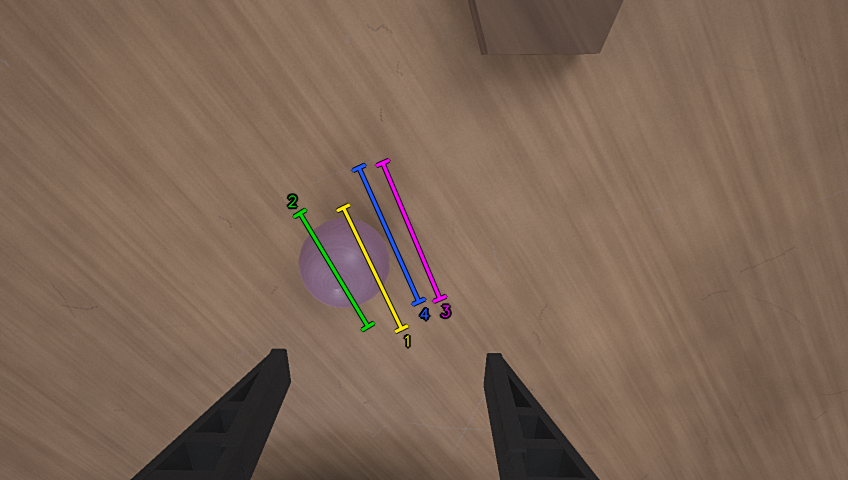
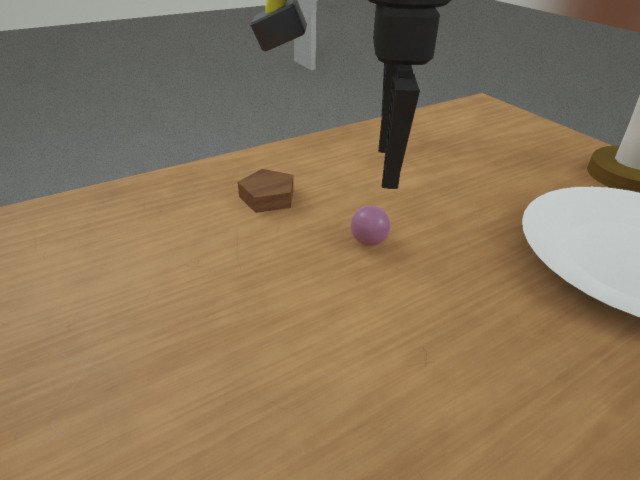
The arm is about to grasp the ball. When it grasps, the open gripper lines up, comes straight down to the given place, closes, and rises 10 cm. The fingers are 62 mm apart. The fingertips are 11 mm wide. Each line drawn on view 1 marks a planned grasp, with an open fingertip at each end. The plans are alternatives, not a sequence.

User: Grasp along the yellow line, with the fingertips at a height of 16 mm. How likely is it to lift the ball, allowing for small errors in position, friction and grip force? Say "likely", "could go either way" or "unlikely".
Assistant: likely

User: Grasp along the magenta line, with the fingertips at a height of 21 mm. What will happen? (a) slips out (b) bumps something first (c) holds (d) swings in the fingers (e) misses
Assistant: e

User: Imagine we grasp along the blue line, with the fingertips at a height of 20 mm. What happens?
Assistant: A finger catches its edge, and pushes it aside.
